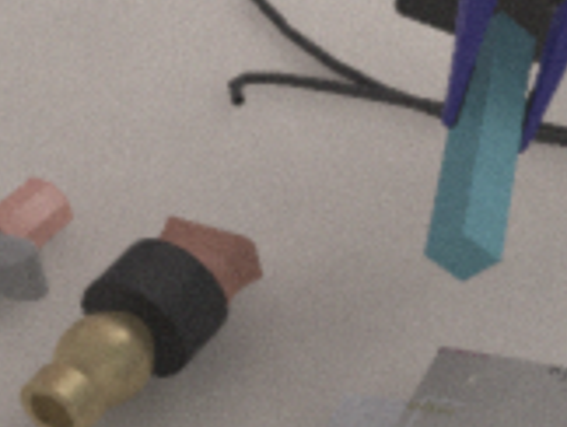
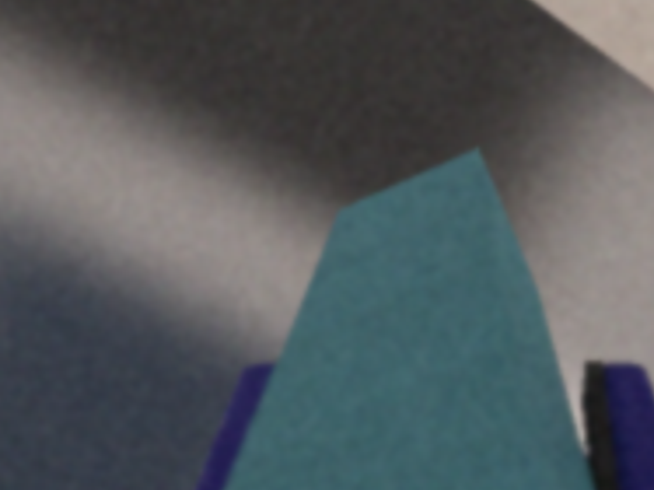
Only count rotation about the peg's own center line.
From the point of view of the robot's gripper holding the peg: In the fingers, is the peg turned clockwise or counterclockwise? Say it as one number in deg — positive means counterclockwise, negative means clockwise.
24
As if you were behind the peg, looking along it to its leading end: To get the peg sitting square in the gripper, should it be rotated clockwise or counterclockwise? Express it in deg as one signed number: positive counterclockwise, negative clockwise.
-24
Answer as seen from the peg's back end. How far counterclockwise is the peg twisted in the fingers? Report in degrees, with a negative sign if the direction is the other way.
24
